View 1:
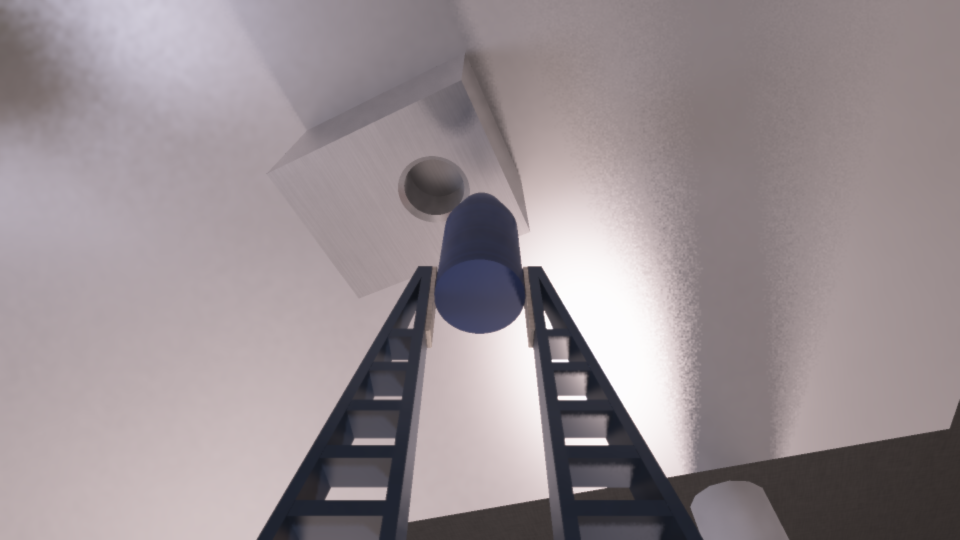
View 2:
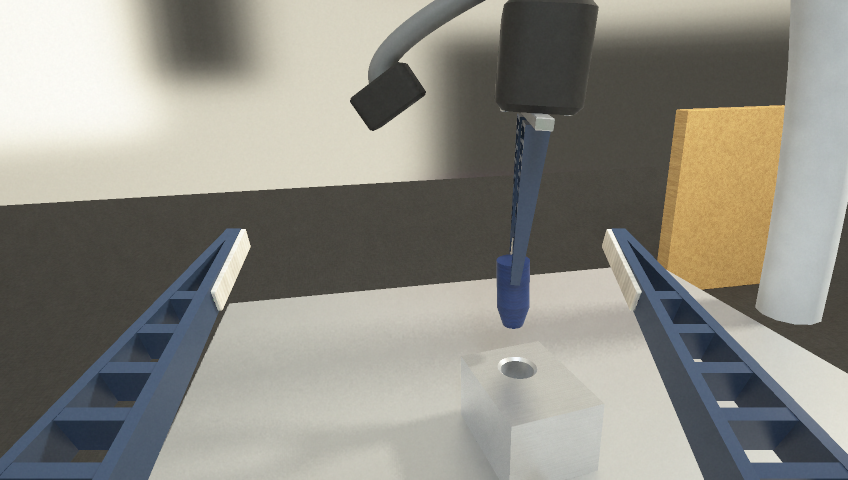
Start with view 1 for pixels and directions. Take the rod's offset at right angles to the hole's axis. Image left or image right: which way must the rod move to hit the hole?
Image left
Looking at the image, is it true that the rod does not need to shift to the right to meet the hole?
Yes
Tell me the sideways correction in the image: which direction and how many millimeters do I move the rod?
Left, 16.6 mm
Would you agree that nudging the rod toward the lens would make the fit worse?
Yes
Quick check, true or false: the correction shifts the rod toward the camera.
False
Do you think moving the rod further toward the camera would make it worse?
Yes
